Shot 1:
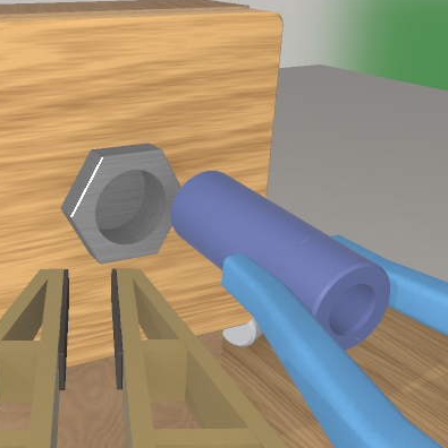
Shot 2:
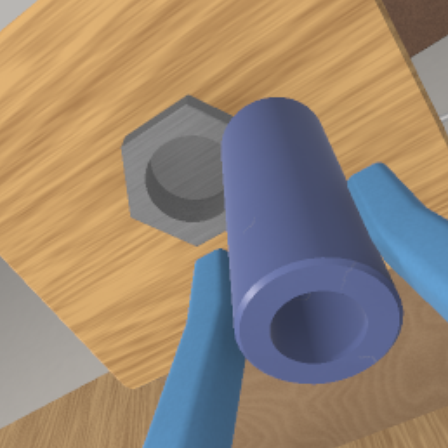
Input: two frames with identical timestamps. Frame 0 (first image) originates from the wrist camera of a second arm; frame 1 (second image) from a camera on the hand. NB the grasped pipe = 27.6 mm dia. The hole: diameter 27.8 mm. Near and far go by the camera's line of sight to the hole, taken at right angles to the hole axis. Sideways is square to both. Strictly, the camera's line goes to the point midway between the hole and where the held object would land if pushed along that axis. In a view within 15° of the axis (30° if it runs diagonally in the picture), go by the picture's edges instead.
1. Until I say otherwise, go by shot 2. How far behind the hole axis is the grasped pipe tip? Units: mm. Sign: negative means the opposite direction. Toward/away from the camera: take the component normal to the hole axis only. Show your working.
Shot 2: tip at (272, 146), hole at (192, 180)
Shot 1: tip at (204, 207), hole at (131, 207)
Let g be the gap along the axis, d the offset away from shot 2's camera, and s the offset to the right in shot 2
s ≈ 22.8 mm
In shot 2 it looks -11.1 mm out along the axis: 0.42 g + 0.9 d - 0.14 s = -11.1
In shot 1 it looks 21.0 mm out along the axis: 0.56 g + 0.13 d + 0.82 s = 21.0
Solving: g = 6.9 mm, d = -12.0 mm
Answer: -12.0

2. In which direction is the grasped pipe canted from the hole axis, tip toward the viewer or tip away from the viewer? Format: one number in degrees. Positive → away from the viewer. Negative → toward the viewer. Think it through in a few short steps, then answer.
Tip at (272, 146)
50 mm back along its center line: (298, 250)
If it were straight, that would be at (291, 240)
The difference has a component of 10.6 px away from the viewer
At about 4.36 px/mm, that's 10.6 / 4.36 = 2.4 mm
Its tail end leans asin(2.4 / 50) = 3° that way, so its tip points toward the viewer
Answer: -3

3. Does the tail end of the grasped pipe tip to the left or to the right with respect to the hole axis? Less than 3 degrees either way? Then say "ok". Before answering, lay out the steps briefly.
Tip at (272, 146)
50 mm back along its center line: (298, 250)
If it were straight, that would be at (291, 240)
The difference has a component of 7.0 px to the right
At about 5.17 px/mm, that's 7.0 / 5.17 = 1.4 mm
Its tail end leans asin(1.4 / 50) = 2° that way, so its tip points to the left
Answer: ok
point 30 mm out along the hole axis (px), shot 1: (175, 239)
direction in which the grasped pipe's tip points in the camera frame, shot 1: [-0.41, -0.36, 0.84]
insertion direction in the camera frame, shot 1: [-0.41, -0.31, 0.86]
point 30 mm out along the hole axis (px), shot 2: (187, 230)
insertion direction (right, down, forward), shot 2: [0.08, -0.51, 0.86]
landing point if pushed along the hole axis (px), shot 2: (270, 137)
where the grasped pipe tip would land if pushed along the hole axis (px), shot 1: (194, 200)
